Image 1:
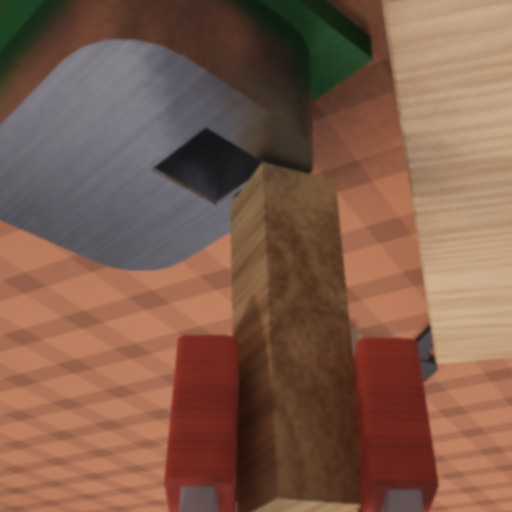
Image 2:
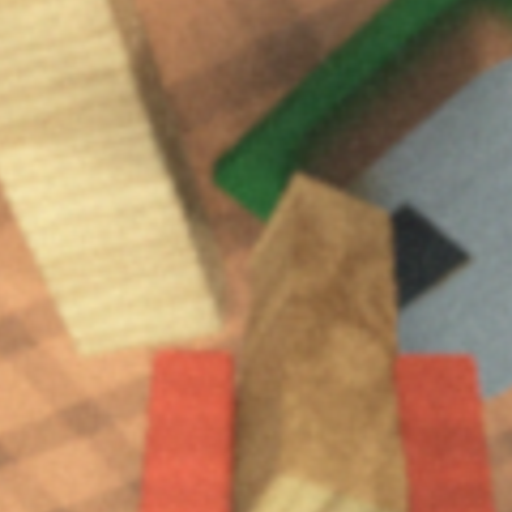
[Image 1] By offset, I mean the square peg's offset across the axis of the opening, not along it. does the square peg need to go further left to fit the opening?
yes
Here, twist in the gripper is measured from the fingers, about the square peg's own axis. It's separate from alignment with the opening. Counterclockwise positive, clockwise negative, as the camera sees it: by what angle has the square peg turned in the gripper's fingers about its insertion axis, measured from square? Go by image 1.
-24°
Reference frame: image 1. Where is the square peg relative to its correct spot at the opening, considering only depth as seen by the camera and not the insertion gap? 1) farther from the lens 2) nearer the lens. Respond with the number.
1
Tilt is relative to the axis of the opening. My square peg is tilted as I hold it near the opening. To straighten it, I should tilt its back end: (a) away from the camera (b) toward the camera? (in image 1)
b
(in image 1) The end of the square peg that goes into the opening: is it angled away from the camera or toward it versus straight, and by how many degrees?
Toward the camera, 3°
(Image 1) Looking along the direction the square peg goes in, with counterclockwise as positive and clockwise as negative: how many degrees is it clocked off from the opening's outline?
18°
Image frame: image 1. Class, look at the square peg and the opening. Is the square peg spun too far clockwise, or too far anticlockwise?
anticlockwise
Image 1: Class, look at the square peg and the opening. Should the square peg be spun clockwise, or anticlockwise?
clockwise
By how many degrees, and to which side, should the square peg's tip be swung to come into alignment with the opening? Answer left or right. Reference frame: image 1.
3 degrees, right
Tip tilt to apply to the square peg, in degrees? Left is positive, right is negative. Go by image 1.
-3°
